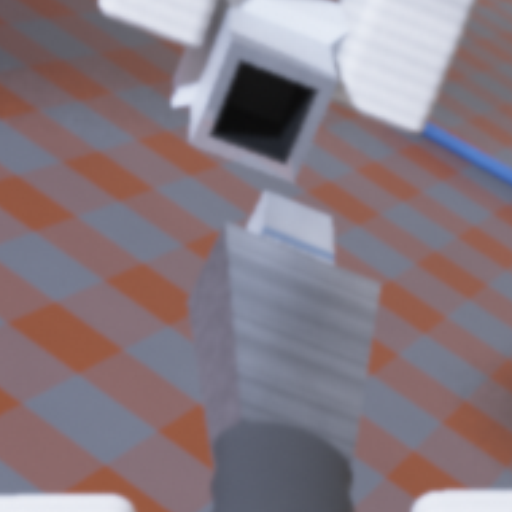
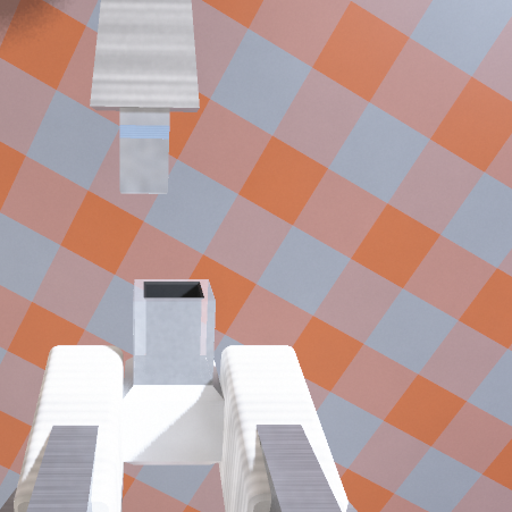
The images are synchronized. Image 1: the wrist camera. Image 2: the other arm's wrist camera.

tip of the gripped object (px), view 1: [283, 232]
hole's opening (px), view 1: [263, 113]
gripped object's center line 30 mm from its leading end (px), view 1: [283, 425]
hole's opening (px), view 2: [172, 289]
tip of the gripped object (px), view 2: [144, 192]
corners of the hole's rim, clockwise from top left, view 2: [146, 282], [197, 282], [201, 297], [145, 297]
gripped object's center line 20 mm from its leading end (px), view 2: [146, 32]
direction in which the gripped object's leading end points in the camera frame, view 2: [-0.02, 0.96, 0.26]
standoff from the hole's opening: 12.1 mm
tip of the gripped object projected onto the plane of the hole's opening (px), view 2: [144, 278]
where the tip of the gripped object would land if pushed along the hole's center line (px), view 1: [277, 181]
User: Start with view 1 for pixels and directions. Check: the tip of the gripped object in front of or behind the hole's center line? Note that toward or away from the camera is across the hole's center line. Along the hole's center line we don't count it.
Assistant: behind
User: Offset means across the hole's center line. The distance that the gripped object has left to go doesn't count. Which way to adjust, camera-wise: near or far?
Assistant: Near.
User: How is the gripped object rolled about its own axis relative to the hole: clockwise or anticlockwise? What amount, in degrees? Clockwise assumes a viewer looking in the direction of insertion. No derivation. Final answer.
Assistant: clockwise, 2 degrees
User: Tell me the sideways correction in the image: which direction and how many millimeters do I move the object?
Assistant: Left, 0.7 mm
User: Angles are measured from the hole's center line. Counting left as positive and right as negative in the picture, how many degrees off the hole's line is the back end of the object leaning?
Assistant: 3°
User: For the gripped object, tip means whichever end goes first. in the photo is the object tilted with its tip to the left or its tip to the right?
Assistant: right
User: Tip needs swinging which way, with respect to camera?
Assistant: Away from the camera.
